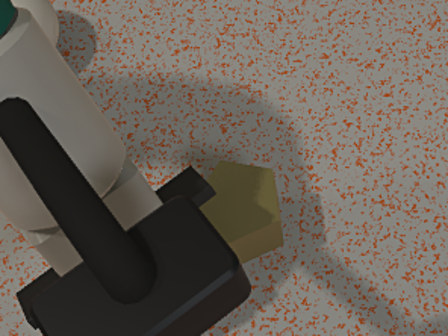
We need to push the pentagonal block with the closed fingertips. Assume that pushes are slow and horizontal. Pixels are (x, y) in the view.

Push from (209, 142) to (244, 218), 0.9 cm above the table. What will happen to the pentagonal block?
It slides along with almost no turn.
